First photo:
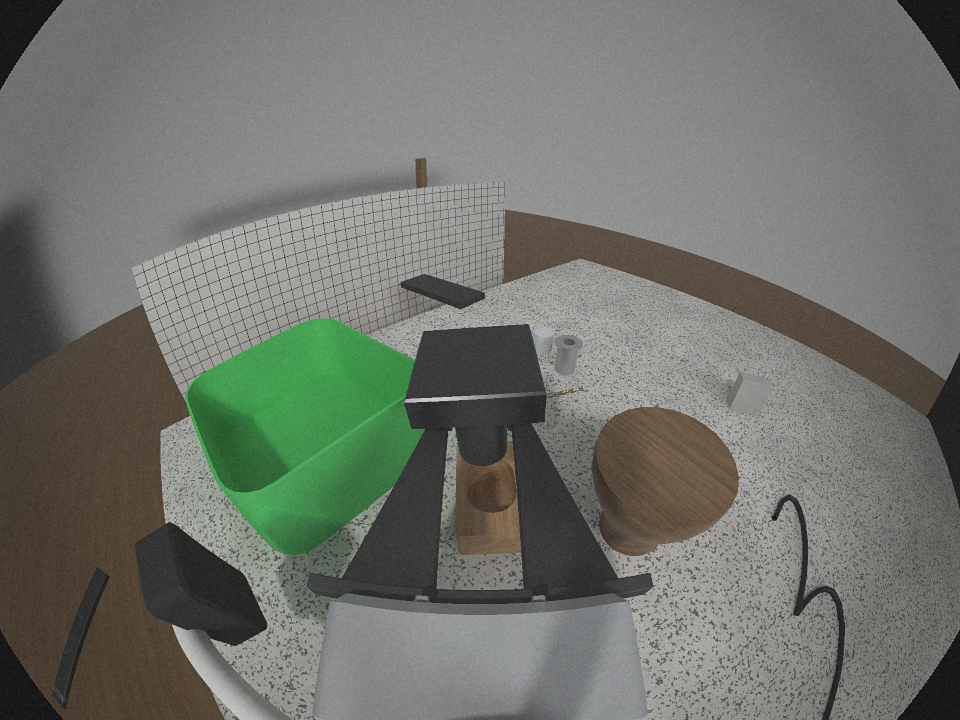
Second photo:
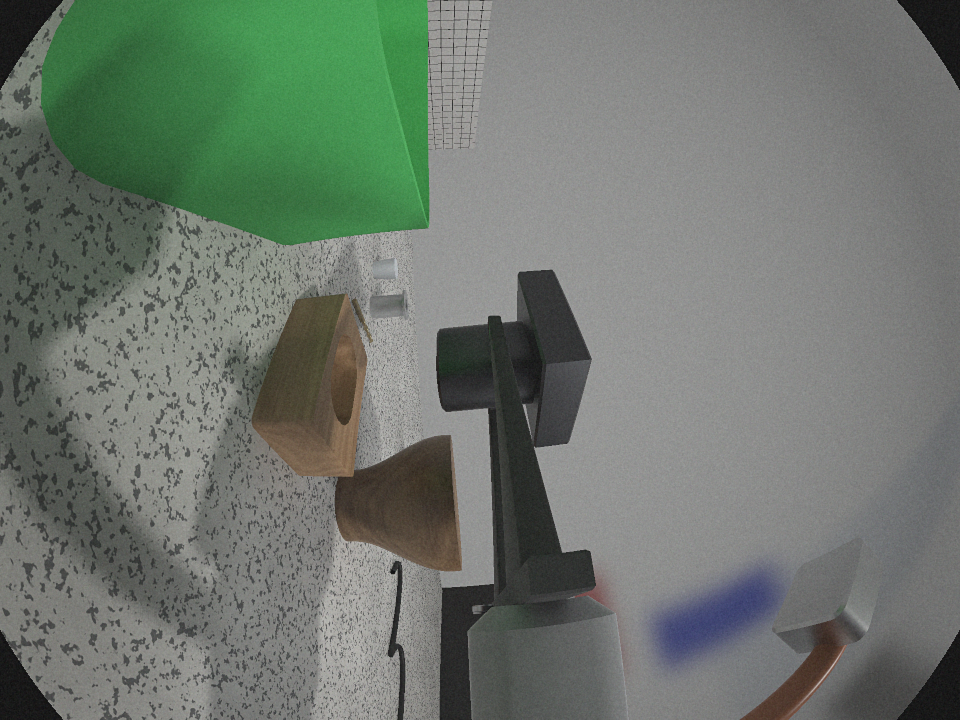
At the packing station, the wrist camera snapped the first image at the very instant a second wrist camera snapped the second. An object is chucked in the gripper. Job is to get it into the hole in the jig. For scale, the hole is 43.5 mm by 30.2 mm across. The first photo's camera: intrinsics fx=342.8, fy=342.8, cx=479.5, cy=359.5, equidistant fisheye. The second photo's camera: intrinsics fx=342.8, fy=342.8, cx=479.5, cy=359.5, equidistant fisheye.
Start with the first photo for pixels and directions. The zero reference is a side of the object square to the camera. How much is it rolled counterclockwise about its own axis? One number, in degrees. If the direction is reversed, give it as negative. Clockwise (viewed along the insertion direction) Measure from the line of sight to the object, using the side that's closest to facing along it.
-4

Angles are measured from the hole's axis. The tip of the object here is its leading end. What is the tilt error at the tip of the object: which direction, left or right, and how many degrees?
Right, 4°

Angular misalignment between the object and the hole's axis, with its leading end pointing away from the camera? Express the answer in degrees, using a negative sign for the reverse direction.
+2

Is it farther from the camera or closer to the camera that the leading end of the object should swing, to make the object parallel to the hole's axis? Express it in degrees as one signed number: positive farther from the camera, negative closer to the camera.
-2

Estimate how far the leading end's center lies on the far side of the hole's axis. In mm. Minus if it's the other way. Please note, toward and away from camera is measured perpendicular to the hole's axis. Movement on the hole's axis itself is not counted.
-3

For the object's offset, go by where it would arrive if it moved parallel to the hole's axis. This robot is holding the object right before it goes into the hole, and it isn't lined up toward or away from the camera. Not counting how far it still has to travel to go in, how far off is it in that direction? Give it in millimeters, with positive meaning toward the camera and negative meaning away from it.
+3 mm

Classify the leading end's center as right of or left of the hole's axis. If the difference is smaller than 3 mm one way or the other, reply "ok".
left

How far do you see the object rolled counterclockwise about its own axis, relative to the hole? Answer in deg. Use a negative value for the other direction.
-2
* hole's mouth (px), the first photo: (491, 483)
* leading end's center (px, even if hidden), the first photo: (483, 439)
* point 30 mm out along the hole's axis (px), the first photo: (492, 451)
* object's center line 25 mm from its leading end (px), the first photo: (479, 403)
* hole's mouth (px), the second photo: (345, 378)
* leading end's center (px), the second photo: (440, 369)
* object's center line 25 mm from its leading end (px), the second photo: (500, 363)
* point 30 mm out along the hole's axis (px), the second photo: (410, 374)
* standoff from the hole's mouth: 43 mm
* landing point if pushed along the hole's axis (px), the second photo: (341, 375)
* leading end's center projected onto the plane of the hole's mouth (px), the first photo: (482, 486)
